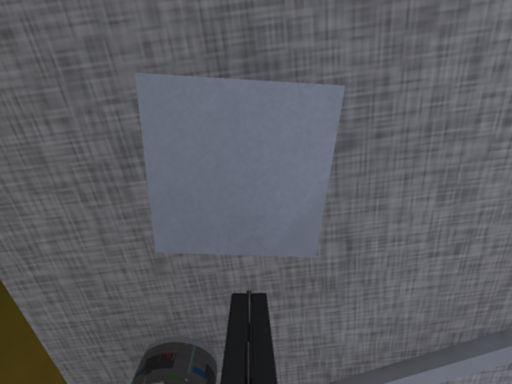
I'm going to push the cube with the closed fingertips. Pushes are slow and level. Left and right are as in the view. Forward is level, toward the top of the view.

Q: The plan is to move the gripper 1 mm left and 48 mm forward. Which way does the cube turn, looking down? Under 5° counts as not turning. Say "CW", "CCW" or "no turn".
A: no turn
